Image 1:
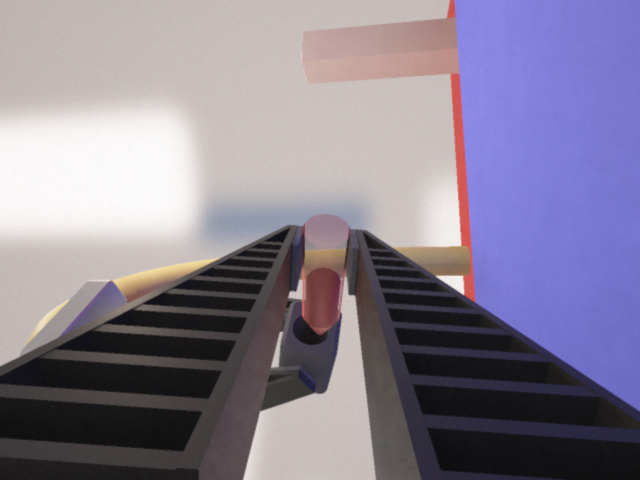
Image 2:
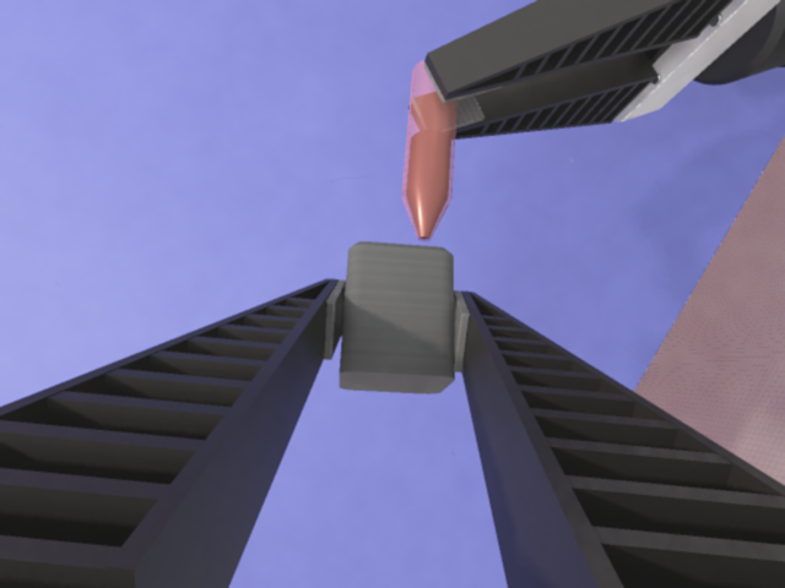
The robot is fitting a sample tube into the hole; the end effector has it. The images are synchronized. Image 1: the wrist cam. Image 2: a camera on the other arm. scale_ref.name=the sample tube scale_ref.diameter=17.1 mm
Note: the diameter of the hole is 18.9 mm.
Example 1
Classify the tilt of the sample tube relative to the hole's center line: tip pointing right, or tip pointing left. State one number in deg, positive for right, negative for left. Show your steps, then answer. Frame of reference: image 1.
Tip at [320, 330]
50 mm back along its center line: [324, 260]
If it were straight, that would be at [334, 258]
The difference has a component of 9.6 px left
At about 2.57 px/mm, that's 9.6 / 2.57 = 3.7 mm
Its back end leans asin(3.7 / 50) = 4° that way, so its tip points right
=> 4
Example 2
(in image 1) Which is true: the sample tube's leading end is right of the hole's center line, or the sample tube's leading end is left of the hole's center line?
Right
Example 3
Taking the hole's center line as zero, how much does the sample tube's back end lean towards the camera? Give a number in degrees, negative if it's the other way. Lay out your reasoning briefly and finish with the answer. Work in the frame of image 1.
If it were straight, the sample tube would be seen about 34° from end-on
It's seen about 32° from end-on
Its back end leans 34 - 32 = 2° closer to the camera, so its tip points farther from the camera
=> 2
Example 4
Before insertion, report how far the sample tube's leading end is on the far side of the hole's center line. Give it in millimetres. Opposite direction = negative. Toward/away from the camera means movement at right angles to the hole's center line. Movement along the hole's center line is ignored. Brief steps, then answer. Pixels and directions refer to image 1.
Image 1: tip at [320, 330], hole at [311, 328]
Image 2: tip at [424, 239], hole at [403, 260]
Let g be the gap along the axis, d the offset away from image 1's camera, and s the offset to the right in image 1
s ≈ 4.5 mm
In image 1 it looks -0.1 mm out along the axis: 0.56 g + 0.83 d - 0.02 s = -0.1
In image 2 it looks 7.3 mm out along the axis: 0.91 g + 0.04 d - 0.42 s = 7.3
Solving: g = 10.4 mm, d = -7.0 mm
=> -7.0
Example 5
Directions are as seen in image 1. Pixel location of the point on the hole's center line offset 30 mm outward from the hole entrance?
[317, 291]
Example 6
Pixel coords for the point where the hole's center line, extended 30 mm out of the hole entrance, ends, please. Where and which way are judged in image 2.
[405, 179]
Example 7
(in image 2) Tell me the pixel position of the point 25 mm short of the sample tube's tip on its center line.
[428, 173]
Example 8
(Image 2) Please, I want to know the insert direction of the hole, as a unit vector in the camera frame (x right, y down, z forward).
[-0.03, 0.93, -0.36]
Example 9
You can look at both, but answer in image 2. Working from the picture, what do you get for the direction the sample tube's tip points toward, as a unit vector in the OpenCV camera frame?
[-0.08, 0.95, -0.29]
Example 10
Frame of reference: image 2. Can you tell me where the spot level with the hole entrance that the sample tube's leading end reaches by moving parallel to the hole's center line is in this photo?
[423, 267]
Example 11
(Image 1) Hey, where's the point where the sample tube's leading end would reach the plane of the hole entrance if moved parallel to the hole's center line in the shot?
[317, 342]
